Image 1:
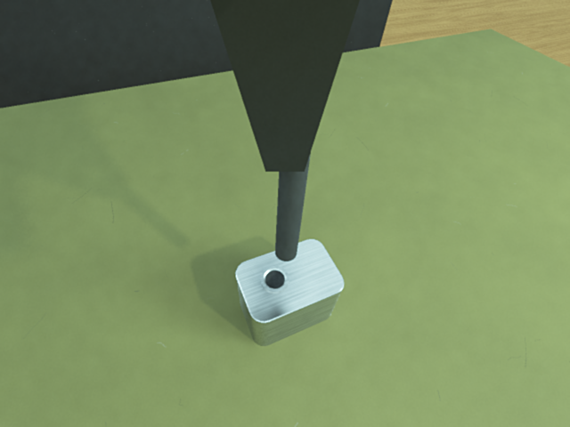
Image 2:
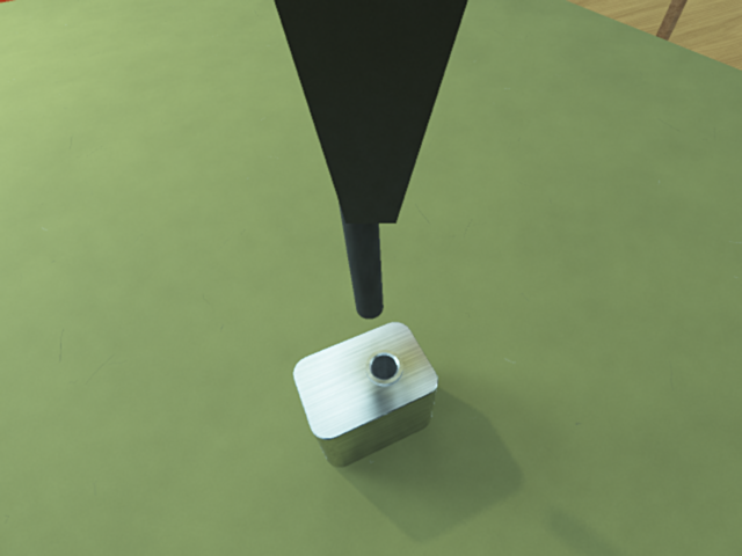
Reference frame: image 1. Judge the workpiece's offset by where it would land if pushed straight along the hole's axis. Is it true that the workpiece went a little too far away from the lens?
No

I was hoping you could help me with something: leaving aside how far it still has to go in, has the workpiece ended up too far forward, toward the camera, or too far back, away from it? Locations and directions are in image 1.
forward

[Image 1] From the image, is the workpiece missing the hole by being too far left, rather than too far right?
No

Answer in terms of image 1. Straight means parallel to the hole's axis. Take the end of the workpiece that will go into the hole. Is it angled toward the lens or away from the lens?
Toward the lens
